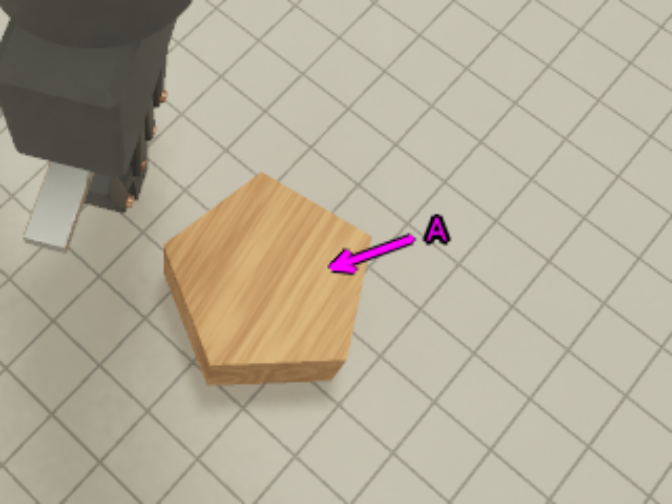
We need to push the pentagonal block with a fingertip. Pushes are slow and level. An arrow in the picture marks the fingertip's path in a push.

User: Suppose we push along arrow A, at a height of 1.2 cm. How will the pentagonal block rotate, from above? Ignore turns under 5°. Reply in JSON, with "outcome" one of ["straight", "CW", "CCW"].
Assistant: {"outcome": "straight"}
